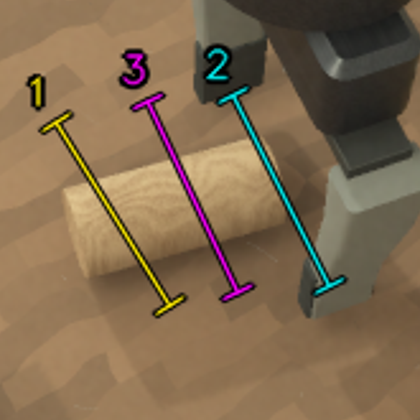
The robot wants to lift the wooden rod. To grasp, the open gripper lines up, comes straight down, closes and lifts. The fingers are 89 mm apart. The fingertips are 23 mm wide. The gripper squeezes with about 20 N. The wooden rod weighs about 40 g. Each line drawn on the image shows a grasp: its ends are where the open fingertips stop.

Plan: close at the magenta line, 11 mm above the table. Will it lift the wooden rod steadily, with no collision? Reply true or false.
true
